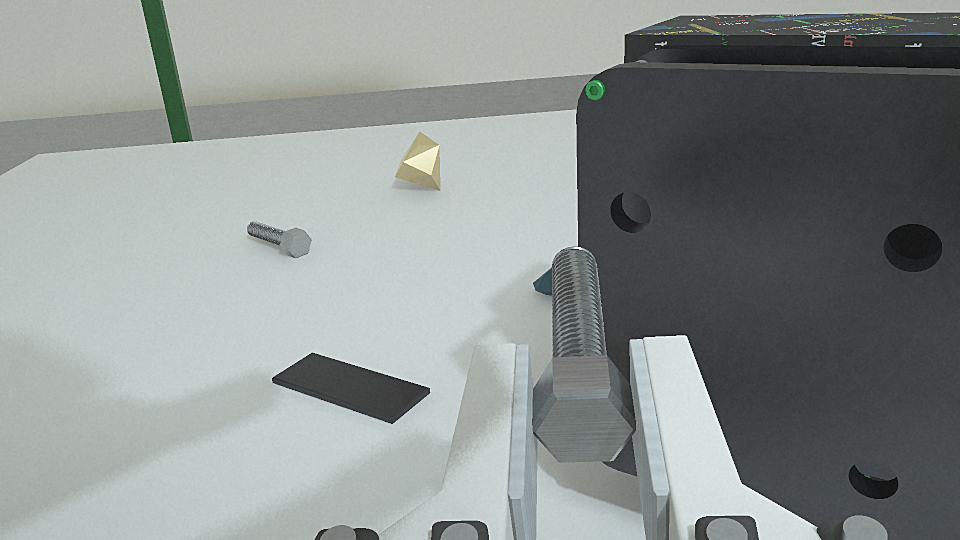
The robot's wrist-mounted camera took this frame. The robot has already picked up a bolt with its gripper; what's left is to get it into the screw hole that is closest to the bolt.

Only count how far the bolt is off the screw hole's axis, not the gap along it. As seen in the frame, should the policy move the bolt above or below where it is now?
Above
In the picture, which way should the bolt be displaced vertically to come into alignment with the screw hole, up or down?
Up
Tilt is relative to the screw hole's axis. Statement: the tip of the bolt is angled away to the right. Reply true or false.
false
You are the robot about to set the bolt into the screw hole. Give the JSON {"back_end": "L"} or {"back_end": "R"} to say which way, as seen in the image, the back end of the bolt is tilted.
{"back_end": "R"}
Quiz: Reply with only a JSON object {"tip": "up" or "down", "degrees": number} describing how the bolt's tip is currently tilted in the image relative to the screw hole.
{"tip": "up", "degrees": 6}
